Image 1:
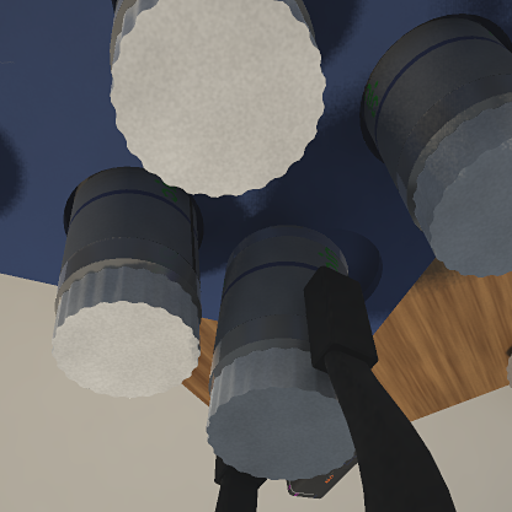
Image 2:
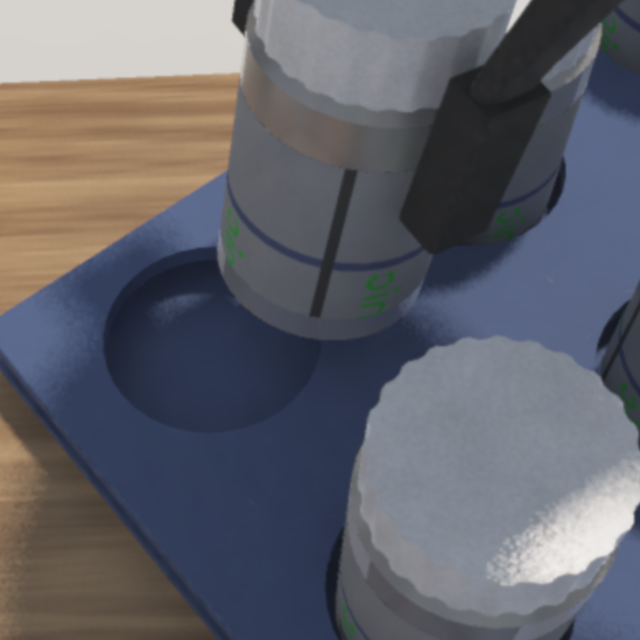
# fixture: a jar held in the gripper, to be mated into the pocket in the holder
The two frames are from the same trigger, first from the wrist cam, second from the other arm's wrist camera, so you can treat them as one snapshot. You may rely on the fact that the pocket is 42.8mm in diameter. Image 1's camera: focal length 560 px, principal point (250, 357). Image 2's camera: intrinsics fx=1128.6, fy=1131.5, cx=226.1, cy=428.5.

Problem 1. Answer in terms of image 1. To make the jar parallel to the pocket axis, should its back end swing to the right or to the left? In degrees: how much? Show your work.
Leading end at (286, 274)
50 mm back along its center line: (284, 393)
If it were straight, that would be at (313, 401)
The difference has a component of 26.3 px to the left
At about 3.92 px/mm, that's 26.3 / 3.92 = 6.7 mm
Its back end leans asin(6.7 / 50) = 8° that way, so its leading end points to the right
Answer: 8 degrees right
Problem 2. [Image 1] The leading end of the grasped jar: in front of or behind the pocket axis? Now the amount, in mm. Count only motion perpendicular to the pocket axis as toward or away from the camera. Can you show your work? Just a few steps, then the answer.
Image 1: leading end at (286, 274), pocket at (322, 279)
Image 2: leading end at (318, 265), pocket at (211, 335)
Let g be the gap along the axis, d the offset away from image 1's camera, and s the offset to the right in image 1
s ≈ -11.2 mm
In image 1 it looks -4.6 mm out along the axis: 0.68 g + 0.73 d + 0.03 s = -4.6
In image 2 it looks 21.1 mm across the axis (right is positive): -0.94 d - 0.33 s = 21.1
Solving: g = 13.6 mm, d = -18.5 mm
Answer: 18.5 mm in front
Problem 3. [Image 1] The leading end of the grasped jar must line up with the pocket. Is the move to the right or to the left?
right
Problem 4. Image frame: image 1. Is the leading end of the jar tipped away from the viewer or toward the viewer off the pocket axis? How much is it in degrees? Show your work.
Leading end at (286, 274)
50 mm back along its center line: (284, 393)
If it were straight, that would be at (313, 401)
The difference has a component of 12.1 px toward the viewer
At about 2.32 px/mm, that's 12.1 / 2.32 = 5.2 mm
Its back end leans asin(5.2 / 50) = 6° that way, so its leading end points away from the viewer
Answer: 6 degrees away
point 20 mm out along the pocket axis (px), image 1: (333, 318)
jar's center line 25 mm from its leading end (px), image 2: (343, 165)
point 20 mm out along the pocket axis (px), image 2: (206, 275)
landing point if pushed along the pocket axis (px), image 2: (316, 306)
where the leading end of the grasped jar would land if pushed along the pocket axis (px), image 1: (280, 247)
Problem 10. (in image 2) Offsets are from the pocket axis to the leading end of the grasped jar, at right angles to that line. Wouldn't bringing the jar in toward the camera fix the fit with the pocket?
Yes
